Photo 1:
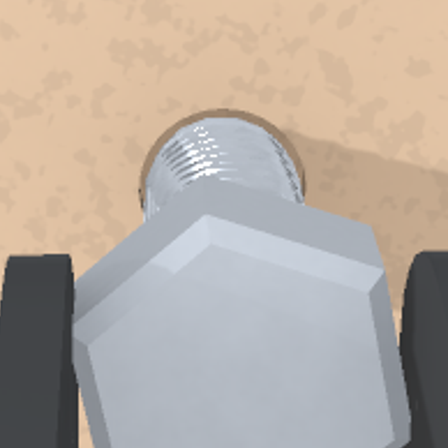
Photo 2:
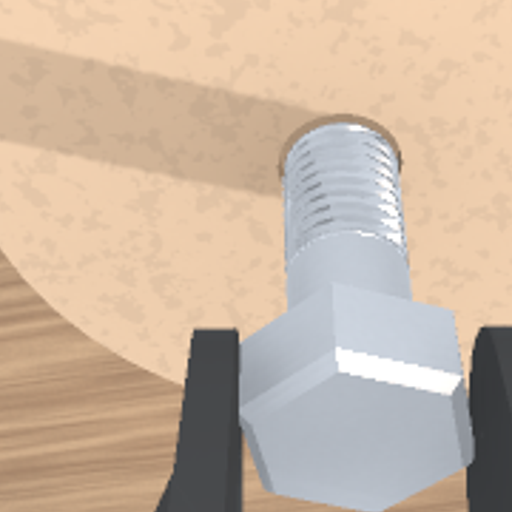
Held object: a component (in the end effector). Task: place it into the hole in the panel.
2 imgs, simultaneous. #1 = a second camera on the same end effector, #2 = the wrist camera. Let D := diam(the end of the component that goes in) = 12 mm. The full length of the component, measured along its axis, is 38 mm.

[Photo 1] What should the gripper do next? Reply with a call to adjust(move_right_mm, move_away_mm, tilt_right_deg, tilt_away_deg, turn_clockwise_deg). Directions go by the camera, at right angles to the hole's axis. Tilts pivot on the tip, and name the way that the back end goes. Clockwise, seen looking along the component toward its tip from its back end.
adjust(0.0, 0.1, 0, 0, 0)
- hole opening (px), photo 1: (222,189)
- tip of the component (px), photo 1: (221,189)
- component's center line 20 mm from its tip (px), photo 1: (231,282)
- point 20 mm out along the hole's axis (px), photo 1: (231,282)
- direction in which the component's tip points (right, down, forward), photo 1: [0.03, -0.38, 0.93]
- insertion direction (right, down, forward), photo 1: [0.03, -0.37, 0.93]
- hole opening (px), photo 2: (339,165)
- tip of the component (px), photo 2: (340,166)
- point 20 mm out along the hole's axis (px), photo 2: (348,298)
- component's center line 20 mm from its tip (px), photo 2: (349,299)
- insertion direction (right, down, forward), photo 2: [0.00, -0.73, 0.69]
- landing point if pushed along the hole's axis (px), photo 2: (340,165)
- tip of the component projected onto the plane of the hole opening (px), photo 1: (221,188)

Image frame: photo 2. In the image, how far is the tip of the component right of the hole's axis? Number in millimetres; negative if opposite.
0.0
